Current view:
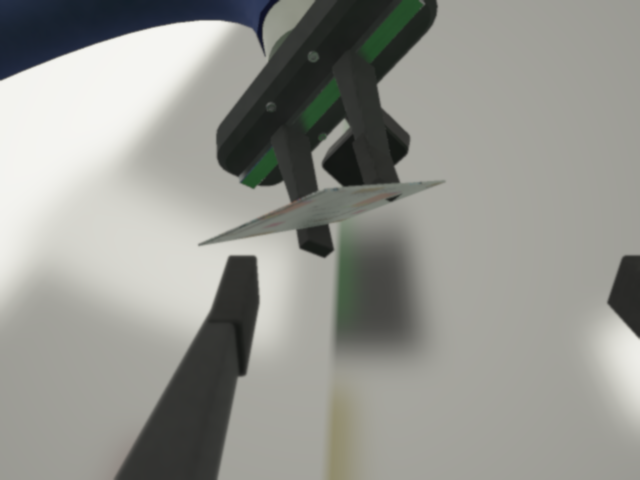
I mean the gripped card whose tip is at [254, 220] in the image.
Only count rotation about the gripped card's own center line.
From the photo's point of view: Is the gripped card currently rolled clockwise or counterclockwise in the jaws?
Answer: Clockwise

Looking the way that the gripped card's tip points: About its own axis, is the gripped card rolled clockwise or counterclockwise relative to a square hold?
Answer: Counterclockwise

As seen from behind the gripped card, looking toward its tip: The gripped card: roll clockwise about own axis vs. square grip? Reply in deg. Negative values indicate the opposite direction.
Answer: -18

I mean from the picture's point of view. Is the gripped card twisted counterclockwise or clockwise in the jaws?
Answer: Clockwise
